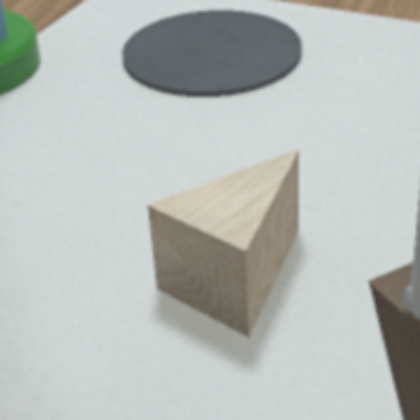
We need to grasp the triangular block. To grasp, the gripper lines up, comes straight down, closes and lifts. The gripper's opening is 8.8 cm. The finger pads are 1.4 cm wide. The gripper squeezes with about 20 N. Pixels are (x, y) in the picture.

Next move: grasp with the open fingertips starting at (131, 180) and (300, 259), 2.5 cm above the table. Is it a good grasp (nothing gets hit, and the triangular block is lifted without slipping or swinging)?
Yes
